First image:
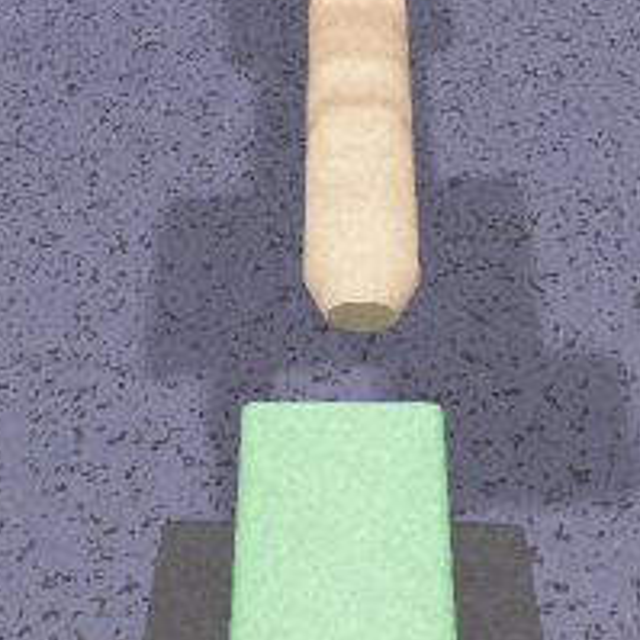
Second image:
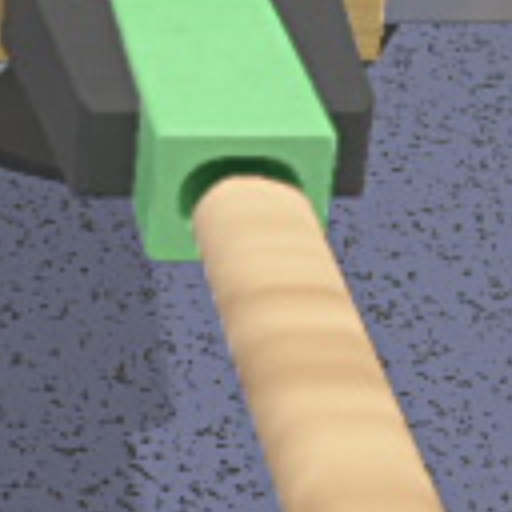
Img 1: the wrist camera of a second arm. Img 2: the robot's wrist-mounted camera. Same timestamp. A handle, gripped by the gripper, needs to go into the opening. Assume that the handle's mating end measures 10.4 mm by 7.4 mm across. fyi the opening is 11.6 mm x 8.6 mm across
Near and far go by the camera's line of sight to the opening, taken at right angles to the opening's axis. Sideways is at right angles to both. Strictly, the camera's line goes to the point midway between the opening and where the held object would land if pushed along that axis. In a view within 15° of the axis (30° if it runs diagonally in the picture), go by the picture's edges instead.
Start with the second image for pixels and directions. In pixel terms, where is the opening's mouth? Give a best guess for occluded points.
[240, 198]
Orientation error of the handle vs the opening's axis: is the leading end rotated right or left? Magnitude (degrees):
right, 0.1°
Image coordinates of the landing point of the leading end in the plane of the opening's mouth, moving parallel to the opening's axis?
[225, 153]
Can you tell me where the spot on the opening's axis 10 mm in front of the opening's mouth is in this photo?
[260, 250]
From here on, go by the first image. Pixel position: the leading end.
[362, 316]
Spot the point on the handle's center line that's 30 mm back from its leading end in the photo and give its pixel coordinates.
[358, 69]
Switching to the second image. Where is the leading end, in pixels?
[243, 201]
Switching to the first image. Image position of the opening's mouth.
[342, 439]
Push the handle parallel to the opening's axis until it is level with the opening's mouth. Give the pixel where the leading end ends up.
[363, 413]
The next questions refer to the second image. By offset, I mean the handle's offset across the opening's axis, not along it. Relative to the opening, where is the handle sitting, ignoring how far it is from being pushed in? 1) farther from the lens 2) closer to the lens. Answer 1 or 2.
2
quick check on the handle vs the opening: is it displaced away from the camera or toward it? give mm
toward the camera, 4.9 mm
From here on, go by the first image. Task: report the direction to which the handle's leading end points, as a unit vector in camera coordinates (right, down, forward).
[-0.02, 0.73, -0.69]
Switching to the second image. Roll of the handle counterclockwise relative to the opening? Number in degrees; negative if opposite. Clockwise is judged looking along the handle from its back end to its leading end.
0.0
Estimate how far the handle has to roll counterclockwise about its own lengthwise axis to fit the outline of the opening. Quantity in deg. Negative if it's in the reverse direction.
0.0
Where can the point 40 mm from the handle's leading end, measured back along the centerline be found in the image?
[341, 460]
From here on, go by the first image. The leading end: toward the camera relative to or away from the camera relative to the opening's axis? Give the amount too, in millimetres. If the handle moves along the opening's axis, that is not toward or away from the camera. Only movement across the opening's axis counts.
toward, 4.5 mm
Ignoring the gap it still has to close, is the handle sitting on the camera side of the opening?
Yes
